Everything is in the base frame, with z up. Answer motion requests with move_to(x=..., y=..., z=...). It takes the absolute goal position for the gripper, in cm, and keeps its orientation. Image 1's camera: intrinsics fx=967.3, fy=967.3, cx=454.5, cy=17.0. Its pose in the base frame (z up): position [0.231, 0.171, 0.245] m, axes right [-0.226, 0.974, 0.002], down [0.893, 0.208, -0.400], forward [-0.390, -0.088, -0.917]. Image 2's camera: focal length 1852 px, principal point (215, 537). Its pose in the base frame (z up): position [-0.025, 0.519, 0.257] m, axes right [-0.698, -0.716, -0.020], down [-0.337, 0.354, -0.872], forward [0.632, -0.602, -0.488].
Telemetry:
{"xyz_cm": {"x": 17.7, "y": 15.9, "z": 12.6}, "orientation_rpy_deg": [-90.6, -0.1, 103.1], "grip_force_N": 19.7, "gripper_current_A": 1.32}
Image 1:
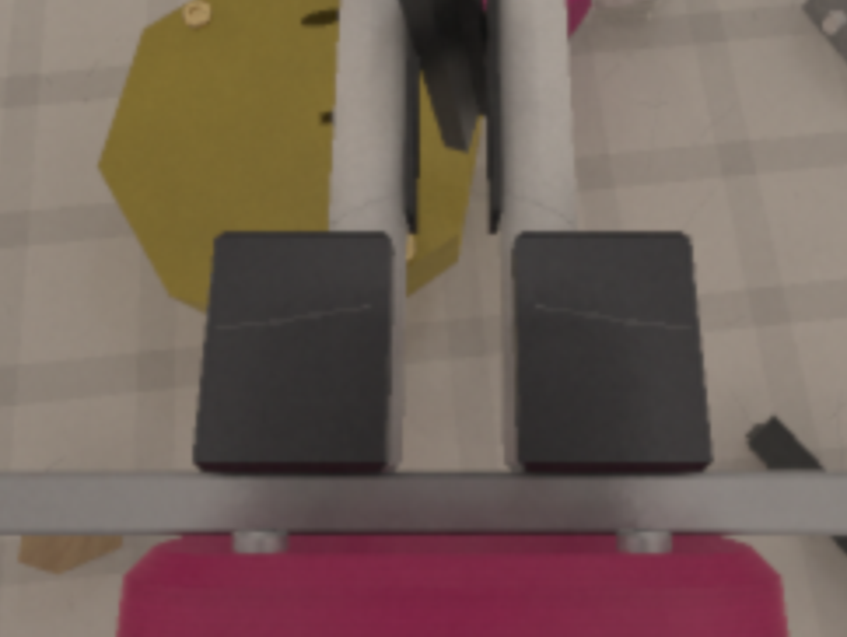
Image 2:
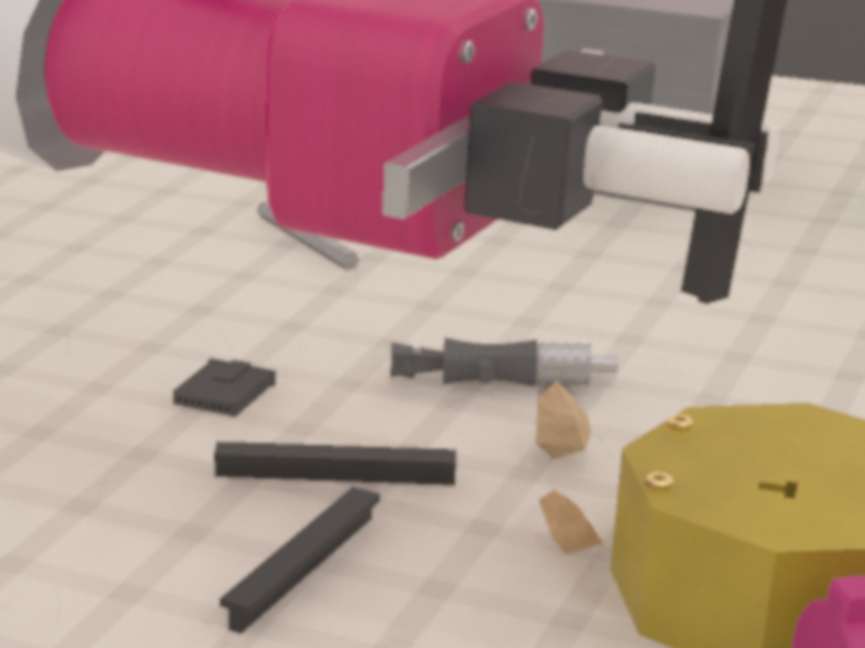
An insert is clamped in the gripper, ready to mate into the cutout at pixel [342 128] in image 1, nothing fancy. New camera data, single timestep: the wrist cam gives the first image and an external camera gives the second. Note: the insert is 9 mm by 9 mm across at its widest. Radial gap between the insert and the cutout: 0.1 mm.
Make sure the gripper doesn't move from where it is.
move_to(x=17.7, y=15.9, z=12.6)
